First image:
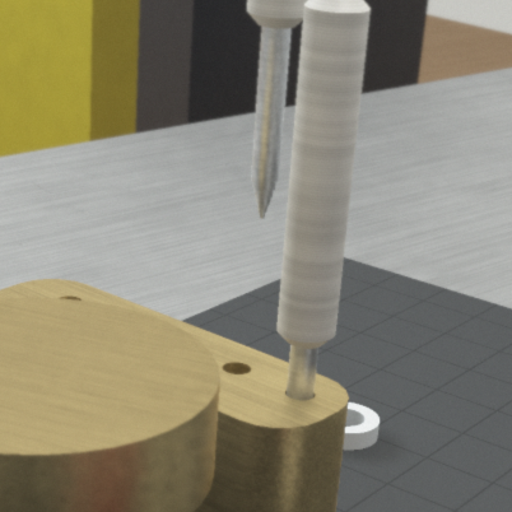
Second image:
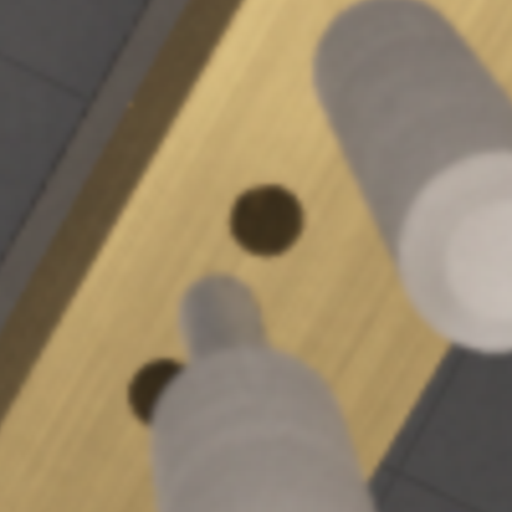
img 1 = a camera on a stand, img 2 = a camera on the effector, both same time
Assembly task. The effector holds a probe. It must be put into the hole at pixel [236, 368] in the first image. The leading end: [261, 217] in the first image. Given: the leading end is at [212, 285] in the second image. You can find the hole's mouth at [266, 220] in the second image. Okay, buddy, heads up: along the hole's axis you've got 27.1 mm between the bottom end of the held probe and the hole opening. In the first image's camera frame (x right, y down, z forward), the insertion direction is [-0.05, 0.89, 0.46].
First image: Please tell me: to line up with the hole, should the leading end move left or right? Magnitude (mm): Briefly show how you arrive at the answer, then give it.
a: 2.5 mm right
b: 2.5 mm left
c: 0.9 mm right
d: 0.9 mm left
Leading end at [261, 217], hole at [236, 368]
Gap along the axis ≈ 27.1 mm
Pushed straight in, it lands at [251, 358]
Its miss has a component of 13.5 px right
Scale that way ≈ 5.45 px/mm
Offset = 13.5 / 5.45 = 2.5 mm
=> b
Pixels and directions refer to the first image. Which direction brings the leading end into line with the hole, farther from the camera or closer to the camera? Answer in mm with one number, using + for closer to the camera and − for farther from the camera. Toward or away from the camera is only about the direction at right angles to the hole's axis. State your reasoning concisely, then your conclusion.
The first image: leading end at [261, 217], hole at [236, 368]
The second image: leading end at [212, 285], hole at [266, 220]
Let g be the gap along the axis, d the offset away from the first image's camera, and s the offset to the right in the first image
s ≈ 2.5 mm
In the first image it looks 26.7 mm out along the axis: 0.91 g + 0.41 d = 26.7
In the second image it looks -4.4 mm across the axis (right is positive): -0.99 d + 0.17 s = -4.4
Solving: g = 27.1 mm, d = 4.9 mm
=> 4.9
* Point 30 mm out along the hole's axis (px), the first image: [248, 209]
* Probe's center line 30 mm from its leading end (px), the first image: [275, 44]
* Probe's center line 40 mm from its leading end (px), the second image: [253, 467]
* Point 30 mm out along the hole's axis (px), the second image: [299, 323]
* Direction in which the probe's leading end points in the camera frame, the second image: [0.00, -0.25, 0.97]
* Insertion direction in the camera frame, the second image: [0.00, -0.25, 0.97]
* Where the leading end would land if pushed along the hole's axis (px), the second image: [192, 196]
